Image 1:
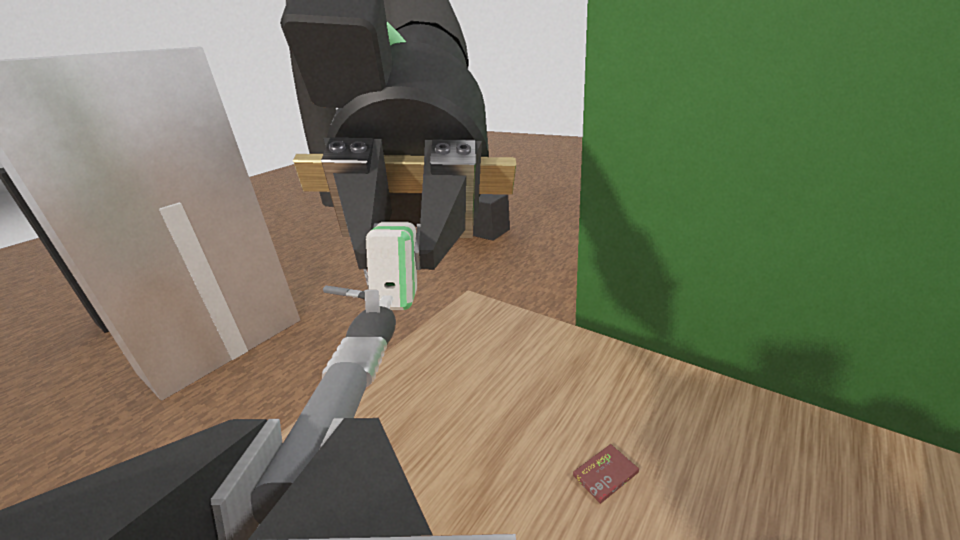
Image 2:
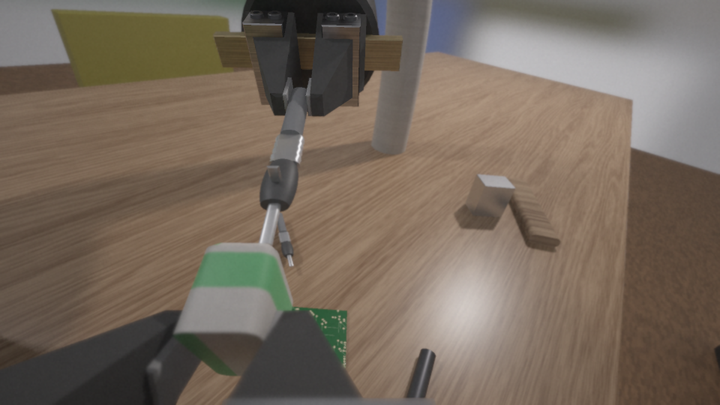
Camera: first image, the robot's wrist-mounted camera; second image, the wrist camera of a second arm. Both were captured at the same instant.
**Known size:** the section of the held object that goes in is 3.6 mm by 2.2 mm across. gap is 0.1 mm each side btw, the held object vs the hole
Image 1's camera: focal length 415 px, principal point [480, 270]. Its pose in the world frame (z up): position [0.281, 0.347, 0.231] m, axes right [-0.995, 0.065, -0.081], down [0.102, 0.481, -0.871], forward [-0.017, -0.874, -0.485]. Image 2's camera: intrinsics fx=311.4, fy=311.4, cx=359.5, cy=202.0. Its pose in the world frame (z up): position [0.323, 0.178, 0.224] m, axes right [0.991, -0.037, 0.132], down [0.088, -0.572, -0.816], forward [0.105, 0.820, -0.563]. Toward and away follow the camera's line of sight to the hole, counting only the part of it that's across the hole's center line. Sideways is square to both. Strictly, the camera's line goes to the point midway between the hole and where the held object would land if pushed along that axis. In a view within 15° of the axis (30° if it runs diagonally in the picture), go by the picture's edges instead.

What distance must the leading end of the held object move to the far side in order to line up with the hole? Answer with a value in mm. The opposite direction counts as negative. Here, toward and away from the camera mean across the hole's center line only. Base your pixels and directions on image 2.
-0.9

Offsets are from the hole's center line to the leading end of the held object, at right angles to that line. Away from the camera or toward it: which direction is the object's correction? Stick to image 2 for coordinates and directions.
Toward the camera.

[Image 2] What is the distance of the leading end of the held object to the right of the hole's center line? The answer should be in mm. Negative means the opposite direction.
-0.8

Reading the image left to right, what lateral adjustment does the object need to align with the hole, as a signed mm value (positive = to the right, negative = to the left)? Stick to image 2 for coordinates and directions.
+0.8 mm

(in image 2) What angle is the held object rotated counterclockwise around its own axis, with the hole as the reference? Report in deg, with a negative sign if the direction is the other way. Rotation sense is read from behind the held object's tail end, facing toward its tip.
0
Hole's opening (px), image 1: [389, 285]
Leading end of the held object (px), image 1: [387, 298]
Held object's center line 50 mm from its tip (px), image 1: [342, 388]
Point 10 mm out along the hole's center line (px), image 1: [384, 295]
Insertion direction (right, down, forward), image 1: [-0.04, -0.27, 0.96]
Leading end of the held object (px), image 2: [265, 245]
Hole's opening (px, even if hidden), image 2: [260, 282]
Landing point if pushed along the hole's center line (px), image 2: [256, 283]
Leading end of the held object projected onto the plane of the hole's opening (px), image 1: [393, 287]

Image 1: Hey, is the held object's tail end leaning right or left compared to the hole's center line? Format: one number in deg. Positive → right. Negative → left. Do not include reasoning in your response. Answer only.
0
